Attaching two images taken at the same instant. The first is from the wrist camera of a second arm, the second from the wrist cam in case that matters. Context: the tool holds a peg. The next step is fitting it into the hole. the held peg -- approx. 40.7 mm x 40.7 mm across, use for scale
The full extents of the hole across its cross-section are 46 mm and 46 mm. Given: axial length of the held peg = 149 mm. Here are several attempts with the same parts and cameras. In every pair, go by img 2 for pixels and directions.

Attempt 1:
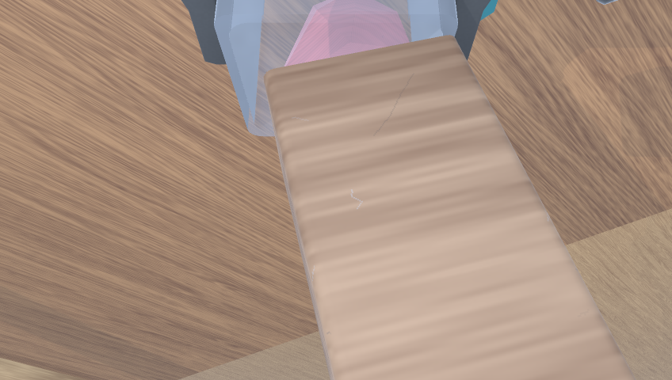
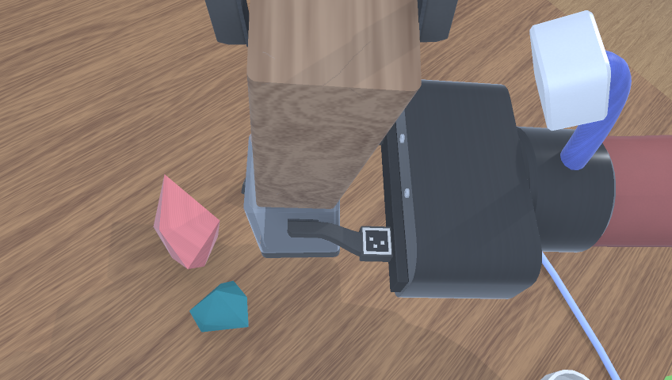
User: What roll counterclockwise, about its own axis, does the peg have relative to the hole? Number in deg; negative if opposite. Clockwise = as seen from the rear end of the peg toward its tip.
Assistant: 0

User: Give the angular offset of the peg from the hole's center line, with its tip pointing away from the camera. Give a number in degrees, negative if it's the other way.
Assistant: +15
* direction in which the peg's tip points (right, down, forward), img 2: [-0.14, 0.22, 0.97]
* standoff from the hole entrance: 10.3 mm

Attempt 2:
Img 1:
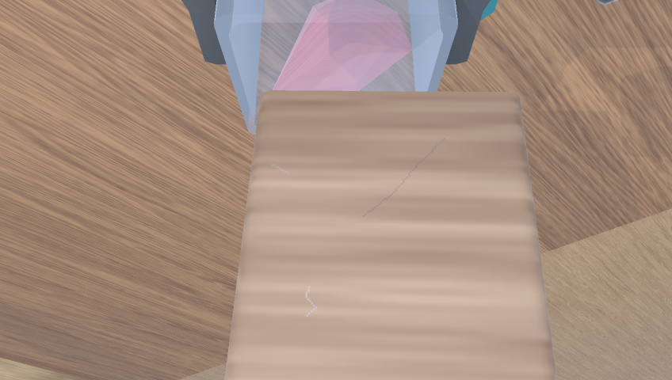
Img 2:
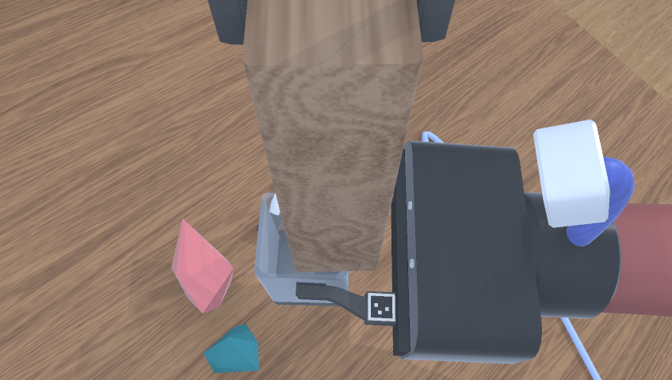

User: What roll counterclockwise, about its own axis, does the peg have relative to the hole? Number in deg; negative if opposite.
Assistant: +3

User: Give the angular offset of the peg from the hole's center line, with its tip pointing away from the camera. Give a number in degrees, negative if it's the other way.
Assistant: -2
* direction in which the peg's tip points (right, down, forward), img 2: [0.00, 0.45, 0.89]
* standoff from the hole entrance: 28.9 mm

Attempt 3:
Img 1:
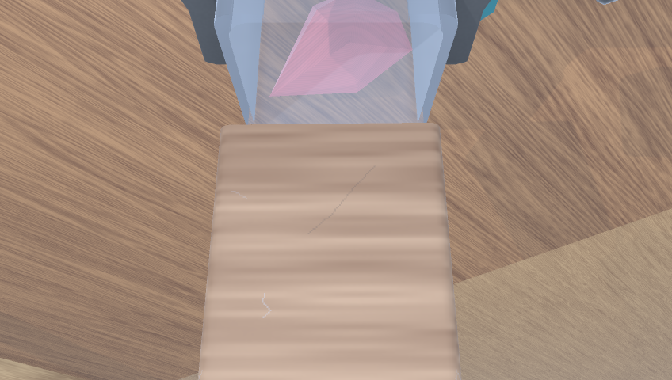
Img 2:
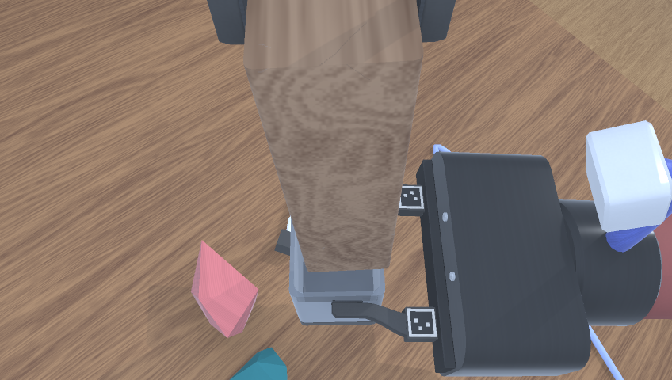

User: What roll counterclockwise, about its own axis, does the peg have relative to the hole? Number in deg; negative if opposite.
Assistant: +1

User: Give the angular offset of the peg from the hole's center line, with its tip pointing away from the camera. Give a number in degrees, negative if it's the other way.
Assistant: 0
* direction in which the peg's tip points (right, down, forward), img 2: [0.04, 0.45, 0.89]
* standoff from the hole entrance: 25.1 mm

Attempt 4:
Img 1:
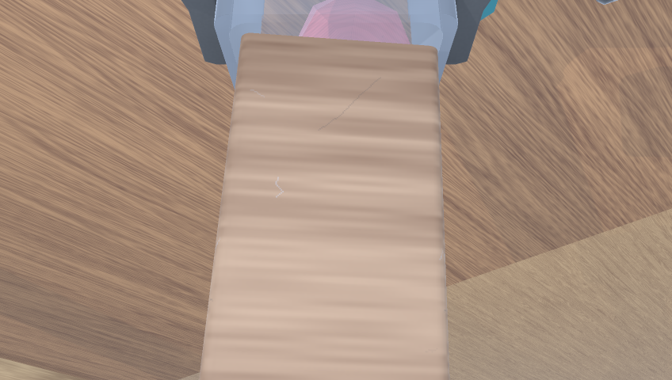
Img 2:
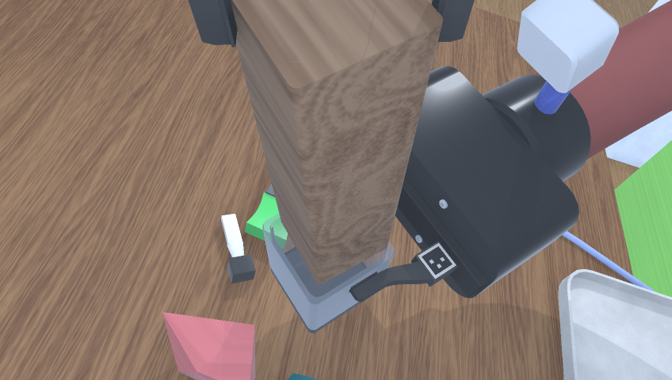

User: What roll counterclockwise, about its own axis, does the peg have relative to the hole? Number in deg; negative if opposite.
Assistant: -4
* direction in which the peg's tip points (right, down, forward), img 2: [0.00, 0.45, 0.89]
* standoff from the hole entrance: 3.6 mm
